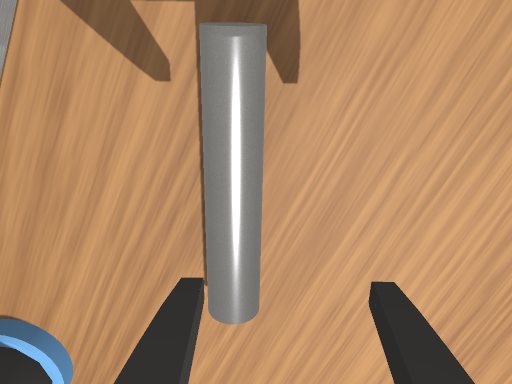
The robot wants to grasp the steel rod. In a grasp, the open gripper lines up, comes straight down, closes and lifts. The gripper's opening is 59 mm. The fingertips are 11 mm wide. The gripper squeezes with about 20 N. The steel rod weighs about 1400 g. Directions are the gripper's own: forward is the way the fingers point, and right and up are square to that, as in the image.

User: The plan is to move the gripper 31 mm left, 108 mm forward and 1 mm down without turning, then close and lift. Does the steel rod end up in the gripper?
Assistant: No.

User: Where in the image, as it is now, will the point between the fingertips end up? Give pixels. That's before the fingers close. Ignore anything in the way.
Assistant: (224, 177)

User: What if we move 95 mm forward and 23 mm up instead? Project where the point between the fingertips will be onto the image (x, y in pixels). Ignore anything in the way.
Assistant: (280, 146)

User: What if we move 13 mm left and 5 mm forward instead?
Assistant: (250, 280)

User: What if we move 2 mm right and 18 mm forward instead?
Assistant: (289, 261)

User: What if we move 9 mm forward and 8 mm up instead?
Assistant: (286, 258)

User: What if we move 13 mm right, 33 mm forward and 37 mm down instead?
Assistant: (307, 312)

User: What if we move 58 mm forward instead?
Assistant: (281, 215)

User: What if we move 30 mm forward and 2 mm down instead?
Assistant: (283, 250)

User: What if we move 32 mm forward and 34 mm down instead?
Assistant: (280, 309)
